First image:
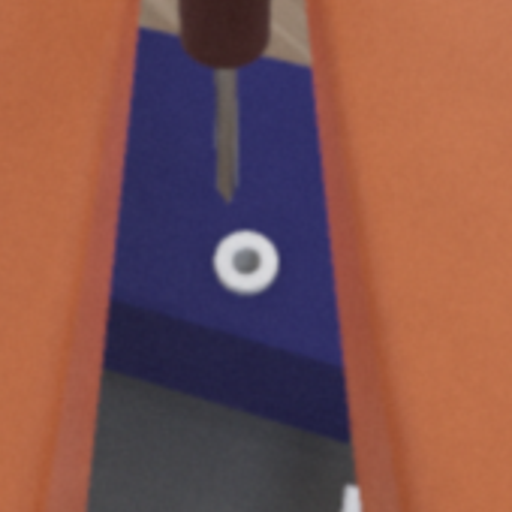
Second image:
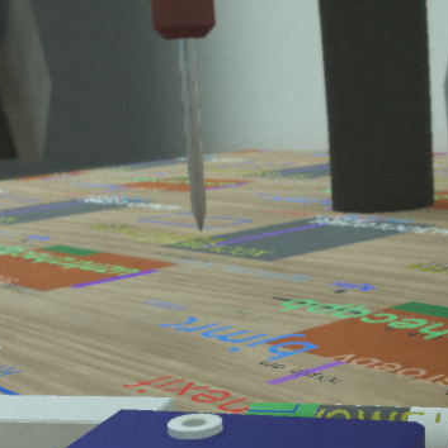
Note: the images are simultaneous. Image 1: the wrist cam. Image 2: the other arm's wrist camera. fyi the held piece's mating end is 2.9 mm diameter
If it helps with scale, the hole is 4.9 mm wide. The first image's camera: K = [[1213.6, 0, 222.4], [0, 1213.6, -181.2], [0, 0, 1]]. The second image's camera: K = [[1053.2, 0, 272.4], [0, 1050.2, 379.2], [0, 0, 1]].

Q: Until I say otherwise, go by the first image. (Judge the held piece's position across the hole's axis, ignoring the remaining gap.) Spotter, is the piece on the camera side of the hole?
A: Yes
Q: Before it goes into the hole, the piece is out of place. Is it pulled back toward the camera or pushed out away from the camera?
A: Pulled back
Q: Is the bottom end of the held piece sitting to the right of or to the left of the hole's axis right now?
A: Left
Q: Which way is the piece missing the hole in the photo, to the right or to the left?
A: It's missing it to the left.
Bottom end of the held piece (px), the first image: [227, 202]
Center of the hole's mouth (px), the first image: [246, 260]
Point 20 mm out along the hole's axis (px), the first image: [247, 191]
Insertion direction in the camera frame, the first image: [0.00, 0.76, 0.64]
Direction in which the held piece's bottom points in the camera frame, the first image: [0.01, 0.77, 0.64]
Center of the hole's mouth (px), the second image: [194, 422]
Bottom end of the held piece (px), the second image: [200, 231]
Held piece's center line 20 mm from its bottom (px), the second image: [191, 121]
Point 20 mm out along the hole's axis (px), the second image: [185, 317]
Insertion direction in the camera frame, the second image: [0.07, 0.96, 0.28]
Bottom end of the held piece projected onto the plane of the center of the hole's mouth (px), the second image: [215, 403]
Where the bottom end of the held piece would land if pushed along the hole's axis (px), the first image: [227, 321]
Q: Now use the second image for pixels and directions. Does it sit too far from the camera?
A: Yes.
